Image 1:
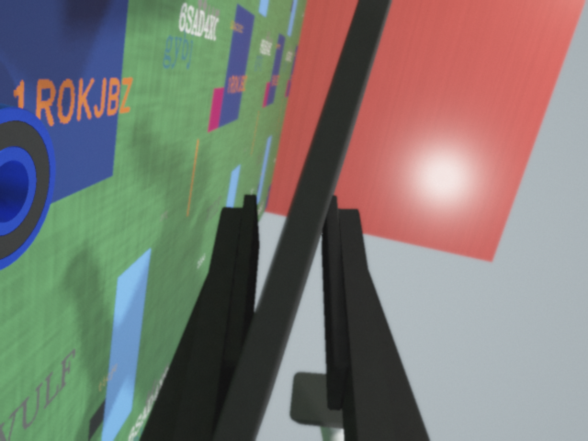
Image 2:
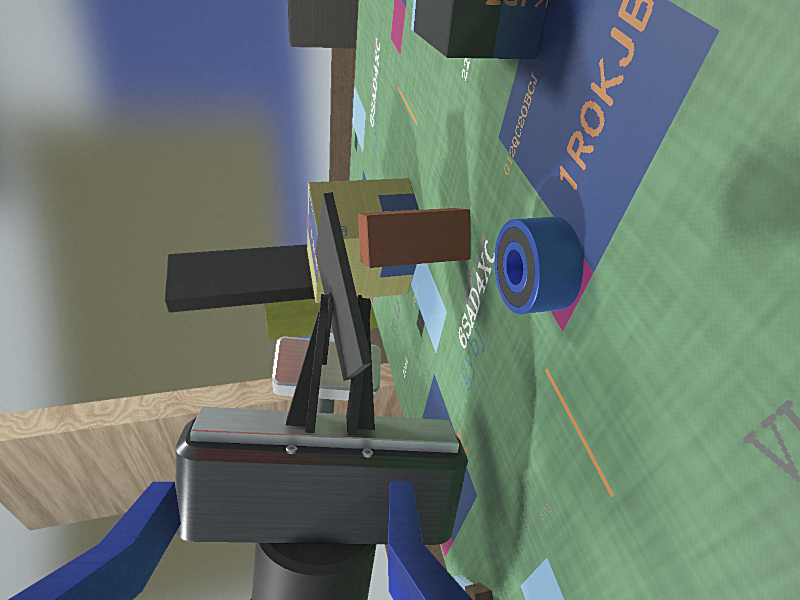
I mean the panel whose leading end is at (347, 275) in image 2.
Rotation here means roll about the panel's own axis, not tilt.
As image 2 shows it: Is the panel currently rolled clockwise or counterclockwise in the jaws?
counterclockwise
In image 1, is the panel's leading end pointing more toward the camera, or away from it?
away
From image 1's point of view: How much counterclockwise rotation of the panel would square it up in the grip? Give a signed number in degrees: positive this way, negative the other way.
17
